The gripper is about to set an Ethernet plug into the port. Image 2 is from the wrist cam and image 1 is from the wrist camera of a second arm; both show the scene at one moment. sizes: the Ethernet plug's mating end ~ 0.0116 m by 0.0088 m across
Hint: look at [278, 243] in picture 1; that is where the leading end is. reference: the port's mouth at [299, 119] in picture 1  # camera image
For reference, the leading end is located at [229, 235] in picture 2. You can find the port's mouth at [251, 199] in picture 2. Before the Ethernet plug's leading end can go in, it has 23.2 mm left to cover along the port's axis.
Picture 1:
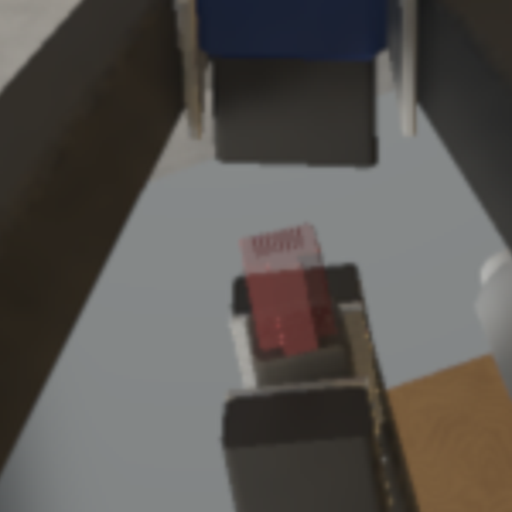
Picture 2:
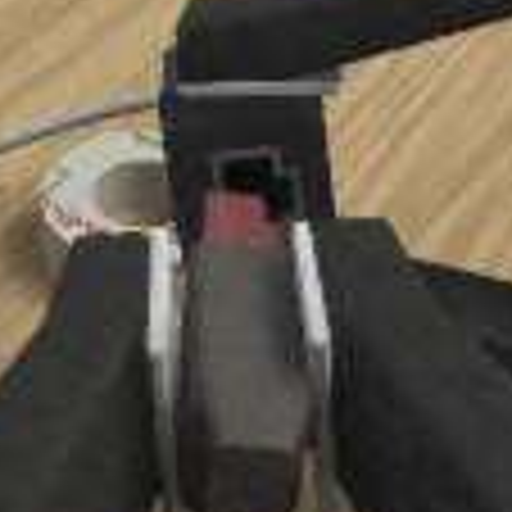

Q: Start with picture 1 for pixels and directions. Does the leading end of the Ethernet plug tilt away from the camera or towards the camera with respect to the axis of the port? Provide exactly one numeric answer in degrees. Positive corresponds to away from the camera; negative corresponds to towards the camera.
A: +0.5

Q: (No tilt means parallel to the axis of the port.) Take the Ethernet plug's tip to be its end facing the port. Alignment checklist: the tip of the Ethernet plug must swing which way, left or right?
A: right

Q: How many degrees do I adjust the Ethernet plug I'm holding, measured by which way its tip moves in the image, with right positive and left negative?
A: 7.5°

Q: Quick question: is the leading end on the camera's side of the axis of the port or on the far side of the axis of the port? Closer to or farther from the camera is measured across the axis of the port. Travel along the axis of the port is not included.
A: Far side

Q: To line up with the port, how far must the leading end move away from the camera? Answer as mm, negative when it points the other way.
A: -3.3

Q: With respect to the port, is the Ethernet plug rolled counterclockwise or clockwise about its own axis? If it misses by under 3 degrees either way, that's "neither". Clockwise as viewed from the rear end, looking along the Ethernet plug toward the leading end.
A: Clockwise
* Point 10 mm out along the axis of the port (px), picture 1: [301, 181]
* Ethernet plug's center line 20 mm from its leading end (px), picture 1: [300, 354]
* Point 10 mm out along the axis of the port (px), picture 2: [254, 225]
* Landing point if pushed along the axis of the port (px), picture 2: [226, 174]
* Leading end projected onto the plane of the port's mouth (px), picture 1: [272, 107]
